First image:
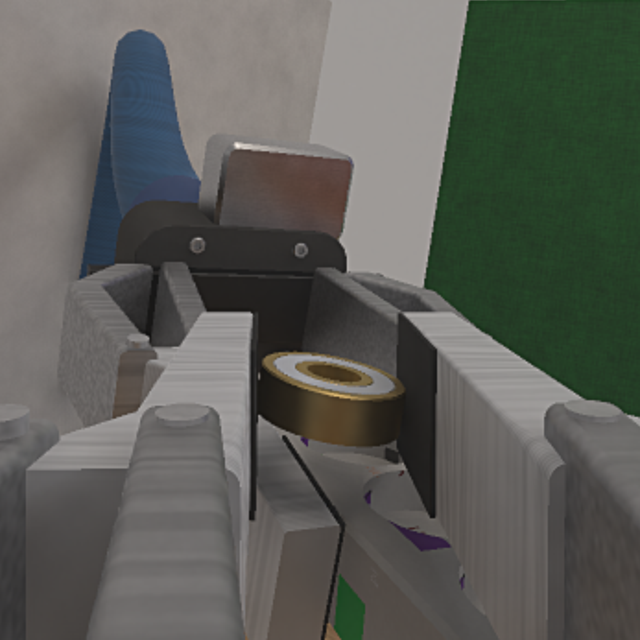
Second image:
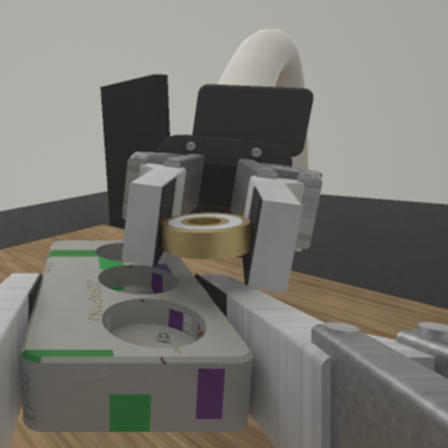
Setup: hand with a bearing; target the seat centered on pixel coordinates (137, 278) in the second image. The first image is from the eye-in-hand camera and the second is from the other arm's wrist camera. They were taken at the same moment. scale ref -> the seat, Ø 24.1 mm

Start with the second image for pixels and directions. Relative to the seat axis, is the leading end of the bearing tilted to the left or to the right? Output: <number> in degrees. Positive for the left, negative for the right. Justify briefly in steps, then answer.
Leading end at (205, 246)
10 mm back along its center line: (204, 211)
If it were straight, that would be at (207, 211)
The difference has a component of 3.3 px to the left
At about 3.8 px/mm, that's 3.3 / 3.8 = 0.9 mm
Its tail end leans asin(0.9 / 10) = 5° that way, so its leading end points to the right
=> -5
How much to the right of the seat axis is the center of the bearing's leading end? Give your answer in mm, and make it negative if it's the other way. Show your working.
Leading end at (205, 246), seat at (137, 278)
Gap along the axis ≈ 12.1 mm
Pushed straight in, it lands at (203, 287)
Its miss has a component of 66.0 px to the right
Scale that way ≈ 3.5 px/mm
Offset = 66.0 / 3.5 = 18.9 mm
=> 18.9
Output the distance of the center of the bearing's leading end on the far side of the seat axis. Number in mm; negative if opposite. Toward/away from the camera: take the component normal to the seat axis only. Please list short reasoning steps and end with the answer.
The second image: leading end at (205, 246), seat at (137, 278)
The first image: leading end at (326, 416), seat at (436, 501)
Let g be the gap along the axis, d the offset away from the second image's camera, and s the offset to the right in the second image
s ≈ 18.9 mm
In the second image it looks 9.7 mm out along the axis: 0.93 g + 0.36 d - 0.03 s = 9.7
In the first image it looks 9.3 mm out along the axis: 0.92 g - 0.36 d - 0.15 s = 9.3
Solving: g = 12.1 mm, d = -2.8 mm
=> -2.8
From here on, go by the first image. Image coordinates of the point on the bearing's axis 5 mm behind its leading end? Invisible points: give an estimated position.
(331, 386)
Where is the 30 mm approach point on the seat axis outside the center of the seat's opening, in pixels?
(453, 316)
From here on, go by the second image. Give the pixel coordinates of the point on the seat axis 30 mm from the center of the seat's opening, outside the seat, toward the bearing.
(139, 179)
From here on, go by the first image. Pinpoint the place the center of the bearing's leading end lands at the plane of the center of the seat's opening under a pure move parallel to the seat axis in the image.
(319, 491)
